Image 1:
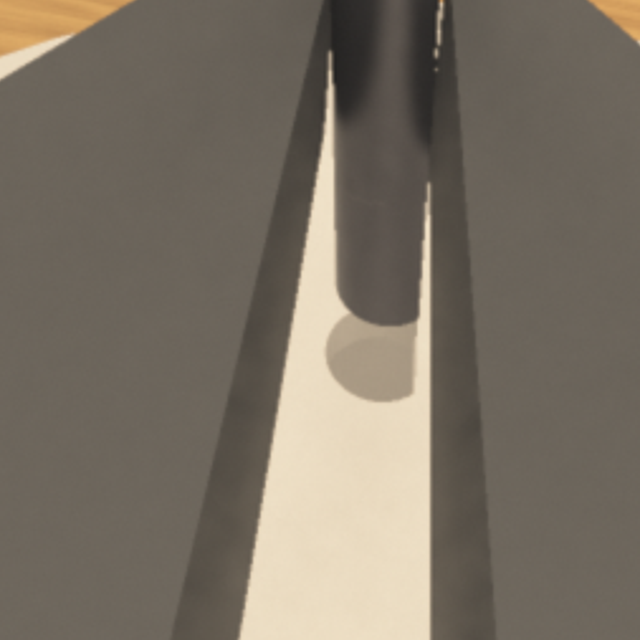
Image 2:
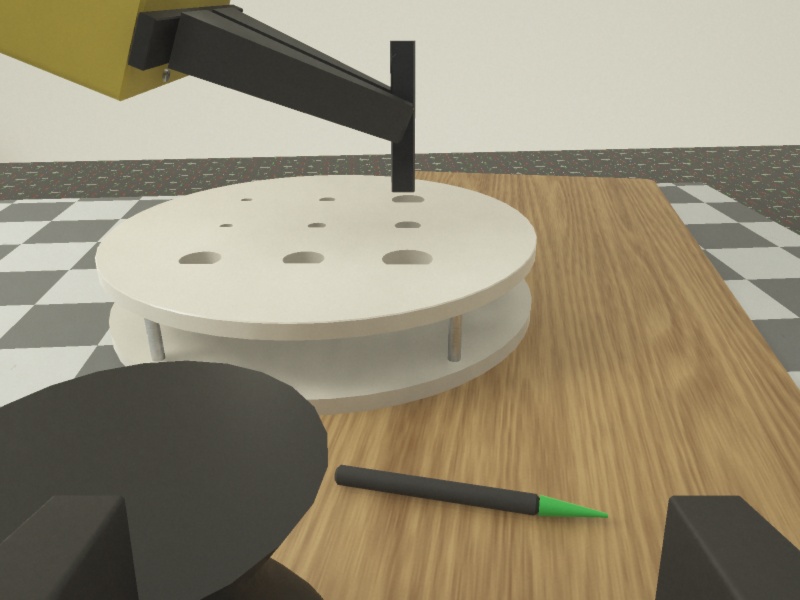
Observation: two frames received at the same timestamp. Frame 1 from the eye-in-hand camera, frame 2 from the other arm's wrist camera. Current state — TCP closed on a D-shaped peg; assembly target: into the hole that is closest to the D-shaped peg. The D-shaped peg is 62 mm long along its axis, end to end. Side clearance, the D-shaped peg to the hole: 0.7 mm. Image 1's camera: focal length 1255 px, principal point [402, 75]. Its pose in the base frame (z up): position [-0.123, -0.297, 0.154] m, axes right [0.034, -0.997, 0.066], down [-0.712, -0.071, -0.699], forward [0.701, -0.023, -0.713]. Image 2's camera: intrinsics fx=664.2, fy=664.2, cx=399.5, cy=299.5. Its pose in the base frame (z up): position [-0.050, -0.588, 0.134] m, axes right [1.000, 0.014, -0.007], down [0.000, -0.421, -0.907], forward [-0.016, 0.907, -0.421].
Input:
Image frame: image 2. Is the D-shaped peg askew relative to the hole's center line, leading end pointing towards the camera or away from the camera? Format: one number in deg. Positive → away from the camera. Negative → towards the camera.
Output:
-2
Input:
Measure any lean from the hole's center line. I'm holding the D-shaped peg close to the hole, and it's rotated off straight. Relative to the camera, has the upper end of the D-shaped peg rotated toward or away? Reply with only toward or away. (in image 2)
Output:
away
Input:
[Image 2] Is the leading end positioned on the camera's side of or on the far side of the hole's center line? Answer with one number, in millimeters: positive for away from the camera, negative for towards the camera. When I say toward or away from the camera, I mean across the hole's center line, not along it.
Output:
0
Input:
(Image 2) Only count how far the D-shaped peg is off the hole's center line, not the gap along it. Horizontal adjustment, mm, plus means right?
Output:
2 mm
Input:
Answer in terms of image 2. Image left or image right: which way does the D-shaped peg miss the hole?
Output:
Image left
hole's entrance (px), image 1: [381, 352]
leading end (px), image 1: [389, 280]
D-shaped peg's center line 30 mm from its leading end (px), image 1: [397, 57]
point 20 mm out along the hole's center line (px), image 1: [392, 238]
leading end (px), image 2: [403, 191]
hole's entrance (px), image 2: [407, 225]
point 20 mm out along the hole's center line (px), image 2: [407, 182]
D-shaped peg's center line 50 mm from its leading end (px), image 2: [402, 72]
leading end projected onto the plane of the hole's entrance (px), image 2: [403, 225]
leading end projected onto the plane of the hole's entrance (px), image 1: [380, 369]
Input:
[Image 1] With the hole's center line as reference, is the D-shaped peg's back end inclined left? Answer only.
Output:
yes
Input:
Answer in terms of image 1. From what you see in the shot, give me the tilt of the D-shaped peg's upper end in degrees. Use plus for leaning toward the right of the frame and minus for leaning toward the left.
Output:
-2°
